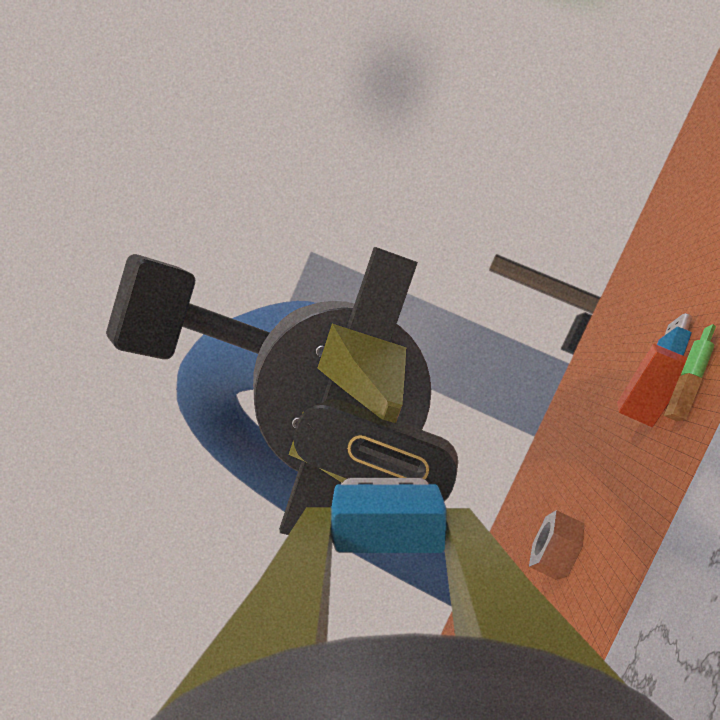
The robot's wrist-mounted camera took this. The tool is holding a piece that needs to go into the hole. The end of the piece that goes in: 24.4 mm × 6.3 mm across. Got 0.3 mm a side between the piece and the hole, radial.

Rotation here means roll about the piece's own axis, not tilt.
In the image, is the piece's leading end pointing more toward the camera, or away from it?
away
